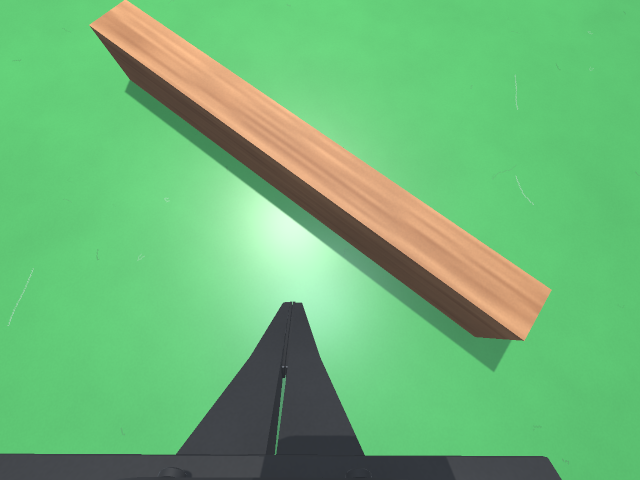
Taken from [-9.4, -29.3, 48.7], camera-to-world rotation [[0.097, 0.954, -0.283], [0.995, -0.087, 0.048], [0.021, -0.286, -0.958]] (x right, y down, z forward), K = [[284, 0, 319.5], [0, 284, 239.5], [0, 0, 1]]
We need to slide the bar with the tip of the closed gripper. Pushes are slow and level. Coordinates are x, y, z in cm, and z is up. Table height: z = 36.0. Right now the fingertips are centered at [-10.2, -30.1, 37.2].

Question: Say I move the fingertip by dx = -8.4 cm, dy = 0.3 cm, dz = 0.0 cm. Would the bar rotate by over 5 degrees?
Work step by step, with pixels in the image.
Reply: The push goes from [292, 306] to [287, 125].
In the image, it goes mostly up.
The center of mass is at [292, 160].
The push's line passes through the center of mass.
Pushing up, through the center of mass, slides it with almost no turn.
Answer: No.
